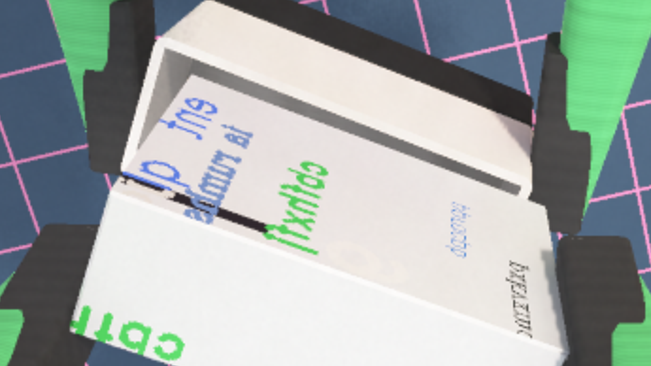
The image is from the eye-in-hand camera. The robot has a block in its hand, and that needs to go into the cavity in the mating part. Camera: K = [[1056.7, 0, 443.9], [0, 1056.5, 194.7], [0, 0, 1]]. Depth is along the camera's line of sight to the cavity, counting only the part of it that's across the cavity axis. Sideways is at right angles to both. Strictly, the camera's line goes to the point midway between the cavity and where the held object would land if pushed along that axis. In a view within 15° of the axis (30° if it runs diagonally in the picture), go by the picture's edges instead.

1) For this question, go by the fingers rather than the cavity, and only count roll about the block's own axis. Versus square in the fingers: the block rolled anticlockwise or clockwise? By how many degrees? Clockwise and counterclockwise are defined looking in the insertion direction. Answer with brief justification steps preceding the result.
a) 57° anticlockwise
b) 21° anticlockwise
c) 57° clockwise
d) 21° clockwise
Across its leading end, its midline runs from (173, 132) to (518, 258)
Square in the fingers, that would run from (167, 192) to (534, 201)
So it's rolled about 21° clockwise
=> d

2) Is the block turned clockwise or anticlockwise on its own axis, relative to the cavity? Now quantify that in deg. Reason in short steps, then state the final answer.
Across its leading end, its midline runs from (173, 132) to (518, 258)
Matched to the cavity, that would run from (172, 135) to (520, 255)
So it's rolled about 1° clockwise
=> Clockwise, 1°

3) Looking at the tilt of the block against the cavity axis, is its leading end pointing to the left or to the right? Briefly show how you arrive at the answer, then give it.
Leading end at (350, 197)
30 mm back along its center line: (325, 314)
If it were straight, that would be at (305, 310)
The difference has a component of 20.4 px to the right
At about 9.23 px/mm, that's 20.4 / 9.23 = 2.2 mm
Its rear end leans asin(2.2 / 30) = 4° that way, so its leading end points to the left
=> Left

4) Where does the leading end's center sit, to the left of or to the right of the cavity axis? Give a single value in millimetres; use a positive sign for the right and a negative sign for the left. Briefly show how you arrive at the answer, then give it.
Leading end at (350, 197), cavity at (323, 178)
Gap along the axis ≈ 3.5 mm
Pushed straight in, it lands at (355, 186)
Its miss has a component of 32.1 px to the right
Scale that way ≈ 7.32 px/mm
Offset = 32.1 / 7.32 = 4.4 mm
=> 4.4

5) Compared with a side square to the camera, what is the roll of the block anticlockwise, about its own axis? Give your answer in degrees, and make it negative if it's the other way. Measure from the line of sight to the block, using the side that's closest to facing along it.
-9

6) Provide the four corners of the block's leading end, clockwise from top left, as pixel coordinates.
(192, 73), (545, 205), (493, 308), (155, 188)

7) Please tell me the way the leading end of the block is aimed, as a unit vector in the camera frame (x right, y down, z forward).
[0.01, -0.43, 0.91]

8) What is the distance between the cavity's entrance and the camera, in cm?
14.6 cm
